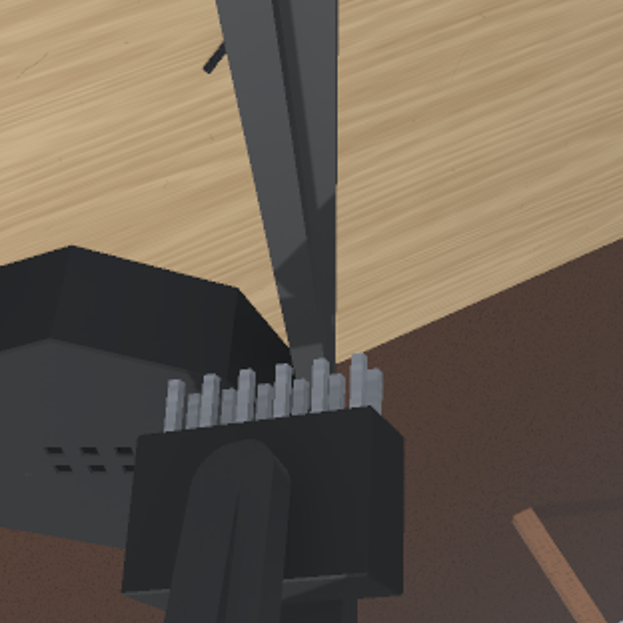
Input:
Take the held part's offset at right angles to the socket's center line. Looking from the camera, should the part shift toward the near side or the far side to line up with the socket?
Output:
Far side
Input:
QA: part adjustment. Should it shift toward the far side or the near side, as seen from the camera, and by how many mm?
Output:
Far side, 29.6 mm
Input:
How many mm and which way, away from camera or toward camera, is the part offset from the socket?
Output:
29.6 mm toward the camera.
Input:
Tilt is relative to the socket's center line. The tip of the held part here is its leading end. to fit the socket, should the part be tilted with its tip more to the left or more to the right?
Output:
right
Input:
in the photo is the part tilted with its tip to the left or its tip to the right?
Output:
left
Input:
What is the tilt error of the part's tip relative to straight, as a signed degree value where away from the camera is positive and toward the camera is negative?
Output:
-12°
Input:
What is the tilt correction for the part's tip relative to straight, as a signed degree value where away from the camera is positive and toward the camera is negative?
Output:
+12°
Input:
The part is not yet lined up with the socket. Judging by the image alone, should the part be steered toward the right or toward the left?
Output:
Toward the left
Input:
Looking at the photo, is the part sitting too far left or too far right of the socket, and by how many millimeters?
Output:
Too far right, 15.7 mm
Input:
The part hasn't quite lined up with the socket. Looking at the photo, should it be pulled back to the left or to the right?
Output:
It should be pulled back to the left.
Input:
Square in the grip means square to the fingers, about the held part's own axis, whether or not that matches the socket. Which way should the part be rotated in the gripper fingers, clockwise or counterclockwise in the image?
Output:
Counterclockwise
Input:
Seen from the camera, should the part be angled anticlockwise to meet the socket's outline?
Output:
No
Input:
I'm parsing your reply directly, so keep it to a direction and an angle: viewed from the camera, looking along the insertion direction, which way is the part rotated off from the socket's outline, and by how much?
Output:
counterclockwise 19°
